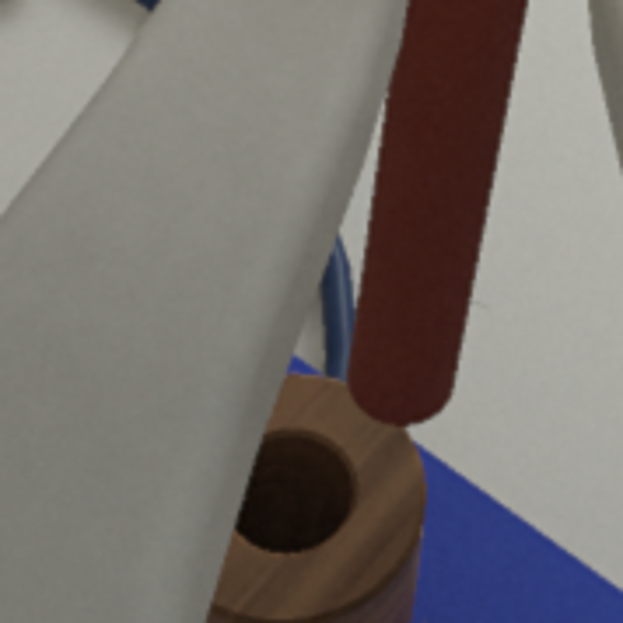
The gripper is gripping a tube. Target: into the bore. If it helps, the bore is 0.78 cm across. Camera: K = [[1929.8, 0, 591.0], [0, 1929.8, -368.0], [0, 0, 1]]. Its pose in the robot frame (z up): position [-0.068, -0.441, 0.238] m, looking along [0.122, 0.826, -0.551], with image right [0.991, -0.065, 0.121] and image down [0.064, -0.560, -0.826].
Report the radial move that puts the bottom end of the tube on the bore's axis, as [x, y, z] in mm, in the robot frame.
[-6.1, -0.6, 0.0]

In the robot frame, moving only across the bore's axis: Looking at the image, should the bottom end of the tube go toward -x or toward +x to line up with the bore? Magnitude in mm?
-x, 6 mm

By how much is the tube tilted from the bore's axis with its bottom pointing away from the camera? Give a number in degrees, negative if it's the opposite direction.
+0.3

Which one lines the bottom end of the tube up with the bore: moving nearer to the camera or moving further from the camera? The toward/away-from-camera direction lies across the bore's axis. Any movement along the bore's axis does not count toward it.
nearer

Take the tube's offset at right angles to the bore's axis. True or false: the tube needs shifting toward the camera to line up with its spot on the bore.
True

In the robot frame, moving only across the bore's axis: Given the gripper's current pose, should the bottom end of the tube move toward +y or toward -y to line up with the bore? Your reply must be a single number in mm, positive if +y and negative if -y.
-1

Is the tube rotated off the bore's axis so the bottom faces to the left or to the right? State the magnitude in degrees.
left, 2.0°
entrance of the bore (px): (289, 490)
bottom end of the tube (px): (401, 377)
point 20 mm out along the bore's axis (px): (301, 280)
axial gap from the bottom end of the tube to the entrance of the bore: 10 mm
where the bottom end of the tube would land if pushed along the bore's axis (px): (389, 481)
